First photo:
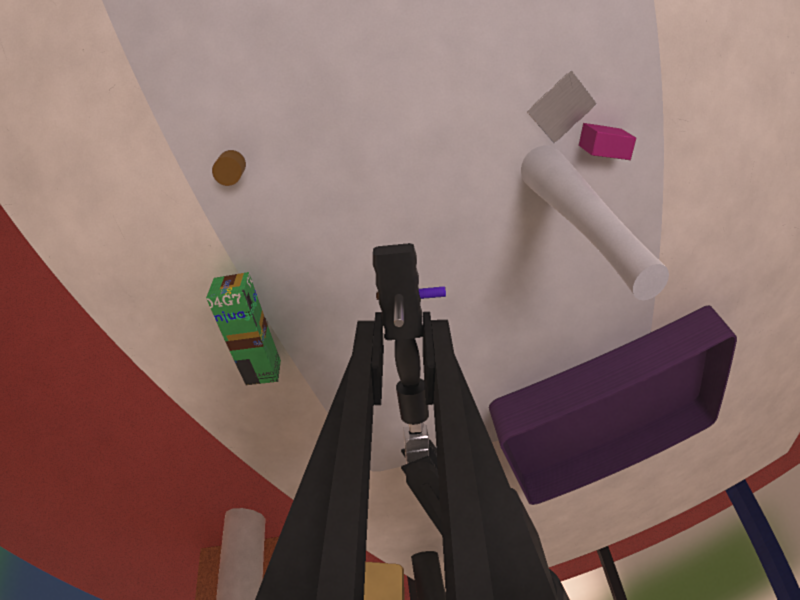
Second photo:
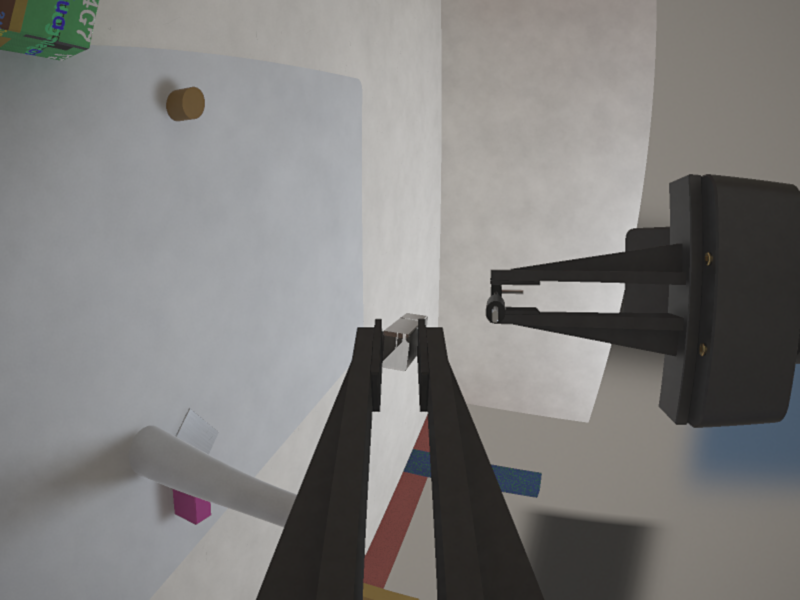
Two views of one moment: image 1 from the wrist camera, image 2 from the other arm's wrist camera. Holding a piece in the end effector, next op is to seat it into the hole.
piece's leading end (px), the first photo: (416, 429)
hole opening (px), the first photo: (415, 431)
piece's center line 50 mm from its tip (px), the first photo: (397, 278)
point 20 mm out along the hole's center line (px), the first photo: (413, 393)
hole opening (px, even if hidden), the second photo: (415, 329)
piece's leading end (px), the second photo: (495, 316)
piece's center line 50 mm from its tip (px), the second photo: (496, 290)
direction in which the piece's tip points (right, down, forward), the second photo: [-0.22, 0.19, -0.96]
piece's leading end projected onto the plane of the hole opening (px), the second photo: (492, 334)
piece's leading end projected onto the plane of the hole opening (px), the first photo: (419, 479)
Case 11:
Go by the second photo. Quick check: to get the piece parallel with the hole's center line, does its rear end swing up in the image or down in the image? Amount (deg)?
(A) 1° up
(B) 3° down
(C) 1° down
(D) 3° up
B
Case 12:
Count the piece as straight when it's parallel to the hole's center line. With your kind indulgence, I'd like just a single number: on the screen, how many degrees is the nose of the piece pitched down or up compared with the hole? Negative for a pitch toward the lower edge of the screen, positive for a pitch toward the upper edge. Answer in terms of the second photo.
-3°
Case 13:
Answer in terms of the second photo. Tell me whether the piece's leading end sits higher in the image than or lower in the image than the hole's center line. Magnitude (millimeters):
lower, 0.5 mm
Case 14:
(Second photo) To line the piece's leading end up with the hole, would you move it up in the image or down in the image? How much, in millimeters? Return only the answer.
up, 0.5 mm
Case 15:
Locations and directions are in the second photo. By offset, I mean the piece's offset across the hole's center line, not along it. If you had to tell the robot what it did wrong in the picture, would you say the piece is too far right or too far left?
I'd say it's too far right.
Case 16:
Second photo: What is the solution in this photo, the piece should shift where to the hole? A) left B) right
A
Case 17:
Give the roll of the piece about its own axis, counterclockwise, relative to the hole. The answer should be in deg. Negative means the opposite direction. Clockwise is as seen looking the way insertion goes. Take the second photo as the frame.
-7
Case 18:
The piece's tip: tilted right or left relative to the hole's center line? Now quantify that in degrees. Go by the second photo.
right, 1°
